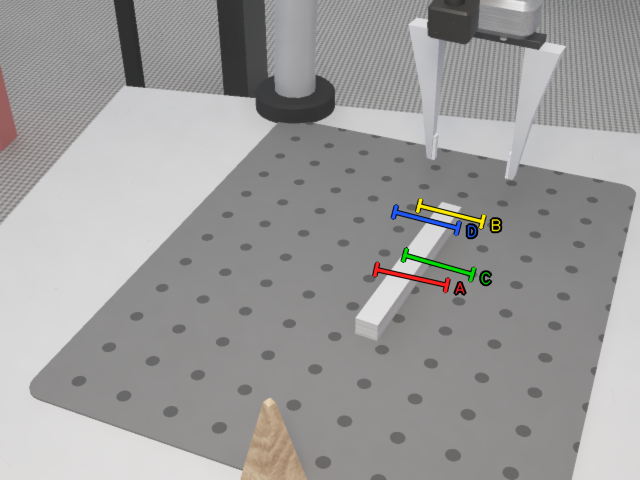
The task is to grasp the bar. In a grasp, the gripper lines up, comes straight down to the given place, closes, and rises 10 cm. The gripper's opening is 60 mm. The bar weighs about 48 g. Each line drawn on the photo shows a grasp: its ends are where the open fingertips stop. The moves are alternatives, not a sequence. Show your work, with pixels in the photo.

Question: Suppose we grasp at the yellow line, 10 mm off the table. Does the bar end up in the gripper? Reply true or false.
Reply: Open fingertips: [419, 205] and [482, 221]
Way in: clear.
The fingers overlap it by 6 mm from their tips.
Width at the pads: 18 mm
Once gripped, the pads press on it head-on.
Weight: about 48 g
Center of mass: [412, 265], 84 mm horizontally from the middle of where it's gripped
The pads can hold that.
Answer: true

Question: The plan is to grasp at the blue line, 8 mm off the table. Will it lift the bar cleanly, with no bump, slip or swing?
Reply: Open fingertips: [394, 212] and [457, 228]
Way in: clear.
The fingers overlap it by 8 mm from their tips.
Width at the pads: 18 mm
Once gripped, the pads press on it head-on.
Weight: about 48 g
Center of mass: [412, 265], 68 mm horizontally from the middle of where it's gripped
The pads can hold that.
Answer: Yes
